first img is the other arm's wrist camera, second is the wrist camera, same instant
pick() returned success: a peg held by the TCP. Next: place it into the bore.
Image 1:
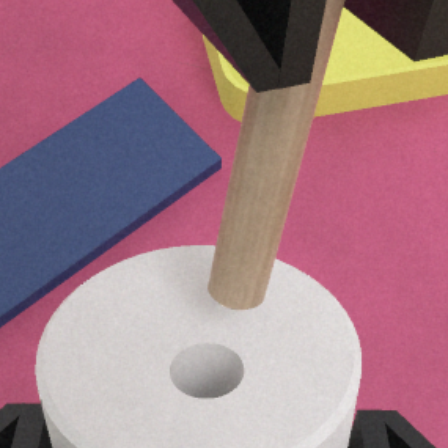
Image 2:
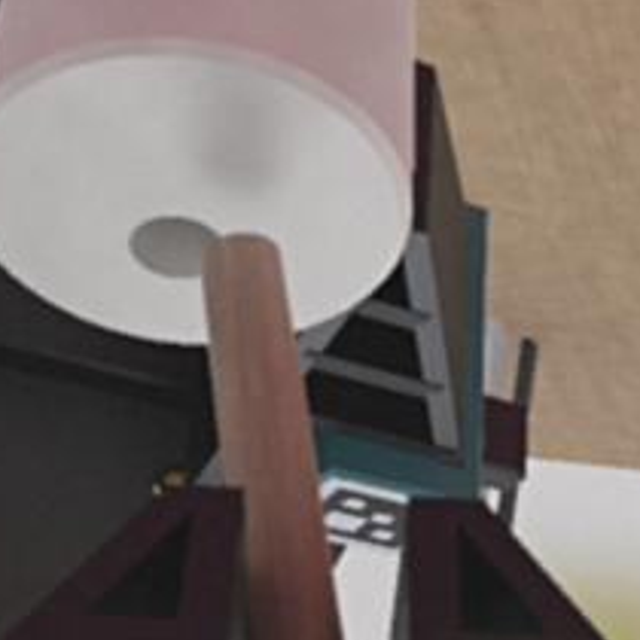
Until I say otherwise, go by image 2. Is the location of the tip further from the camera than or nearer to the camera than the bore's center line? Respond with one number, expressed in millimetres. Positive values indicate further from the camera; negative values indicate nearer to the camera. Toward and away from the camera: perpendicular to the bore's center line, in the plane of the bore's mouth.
-5.3

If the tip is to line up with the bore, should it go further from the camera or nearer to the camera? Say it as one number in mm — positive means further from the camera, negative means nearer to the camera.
5.3

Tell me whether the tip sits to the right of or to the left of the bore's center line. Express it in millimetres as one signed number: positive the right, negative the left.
4.4

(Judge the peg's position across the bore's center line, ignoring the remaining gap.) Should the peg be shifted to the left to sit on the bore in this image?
Yes

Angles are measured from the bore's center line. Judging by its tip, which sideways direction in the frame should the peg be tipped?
Right

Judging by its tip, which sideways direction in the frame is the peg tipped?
Left
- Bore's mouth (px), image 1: [206, 369]
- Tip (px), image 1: [235, 296]
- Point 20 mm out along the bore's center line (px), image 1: [203, 201]
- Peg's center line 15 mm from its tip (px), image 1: [266, 164]
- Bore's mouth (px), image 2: [177, 248]
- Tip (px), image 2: [239, 252]
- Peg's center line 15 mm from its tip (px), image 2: [264, 428]
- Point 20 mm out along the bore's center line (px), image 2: [144, 478]
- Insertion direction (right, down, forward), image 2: [0.02, -0.77, 0.63]
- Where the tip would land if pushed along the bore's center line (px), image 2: [243, 210]
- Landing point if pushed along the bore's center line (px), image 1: [234, 324]

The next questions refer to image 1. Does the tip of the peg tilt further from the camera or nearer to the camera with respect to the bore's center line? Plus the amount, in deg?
Nearer, 4°

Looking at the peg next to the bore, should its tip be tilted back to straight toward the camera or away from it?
Its tip should be tilted back away from the camera.
